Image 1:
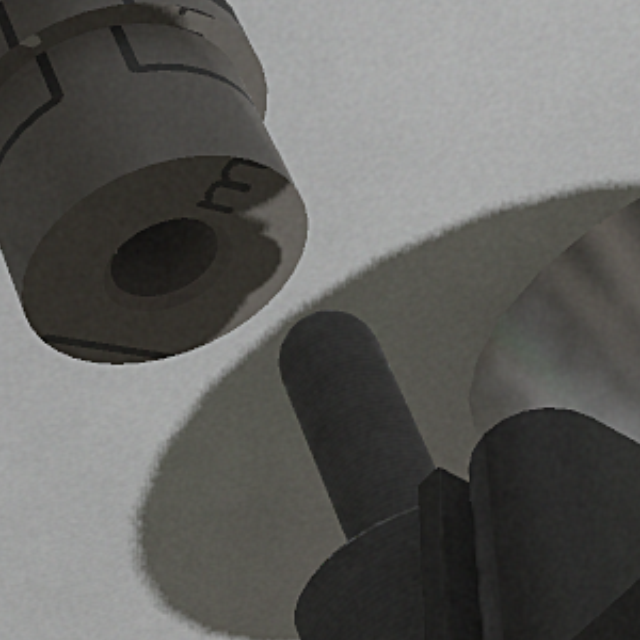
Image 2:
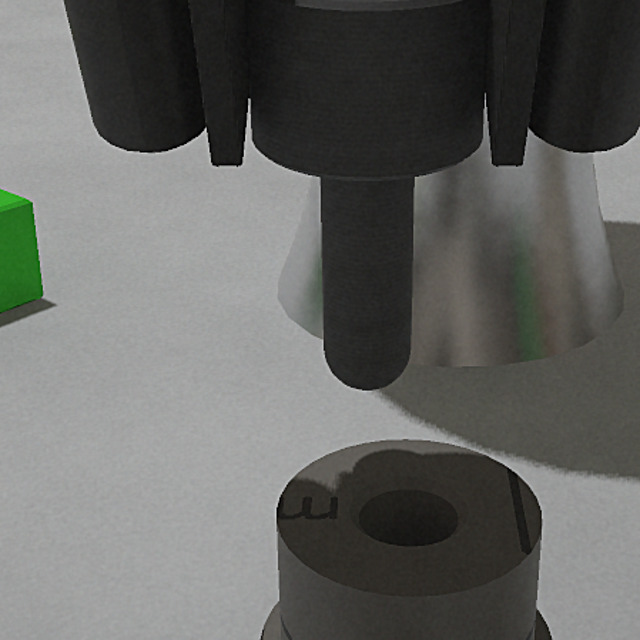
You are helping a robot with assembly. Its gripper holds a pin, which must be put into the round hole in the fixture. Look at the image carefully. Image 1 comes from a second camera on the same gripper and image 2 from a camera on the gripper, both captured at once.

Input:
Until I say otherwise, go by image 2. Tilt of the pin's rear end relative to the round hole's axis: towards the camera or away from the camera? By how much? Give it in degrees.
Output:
towards, 3°

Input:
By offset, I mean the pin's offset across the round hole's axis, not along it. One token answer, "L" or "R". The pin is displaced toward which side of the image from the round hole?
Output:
L

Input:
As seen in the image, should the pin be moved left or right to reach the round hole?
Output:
Right

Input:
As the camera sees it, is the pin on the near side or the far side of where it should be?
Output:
the far side

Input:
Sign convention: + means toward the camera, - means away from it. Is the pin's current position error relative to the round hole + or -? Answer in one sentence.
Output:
The error is -.
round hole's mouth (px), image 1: [168, 265]
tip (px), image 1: [314, 324]
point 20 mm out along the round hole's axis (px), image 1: [257, 468]
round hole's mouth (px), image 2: [408, 509]
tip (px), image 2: [367, 383]
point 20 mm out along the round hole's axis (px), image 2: [412, 302]
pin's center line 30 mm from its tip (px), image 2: [367, 65]
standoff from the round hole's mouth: 7.8 mm
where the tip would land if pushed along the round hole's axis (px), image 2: [367, 456]
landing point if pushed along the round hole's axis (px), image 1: [279, 251]

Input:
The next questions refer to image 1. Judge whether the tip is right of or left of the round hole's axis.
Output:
right
